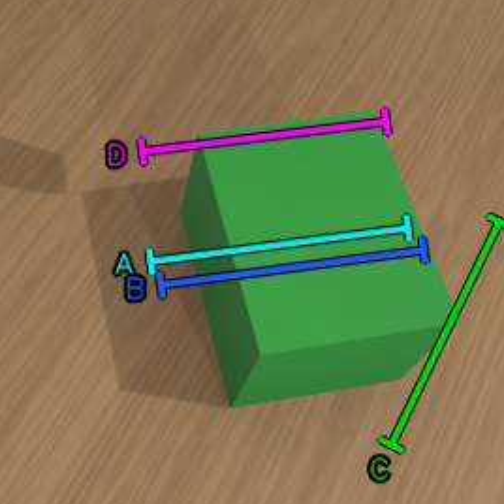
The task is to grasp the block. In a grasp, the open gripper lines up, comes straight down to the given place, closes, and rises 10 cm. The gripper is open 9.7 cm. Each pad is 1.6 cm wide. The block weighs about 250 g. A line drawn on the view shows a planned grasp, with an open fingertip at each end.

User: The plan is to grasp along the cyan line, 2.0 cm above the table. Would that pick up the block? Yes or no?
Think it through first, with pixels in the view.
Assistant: Open fingertips: (150, 261) and (407, 228)
Way in: clear.
The fingers overlap it by 3.7 cm from their tips.
Width at the pads: 6.2 cm
Once gripped, the pads press on it head-on.
Weight: about 250 g
Center of mass: (301, 259), 1.1 cm horizontally from the middle of where it's gripped
The pads can hold that.
Answer: Yes
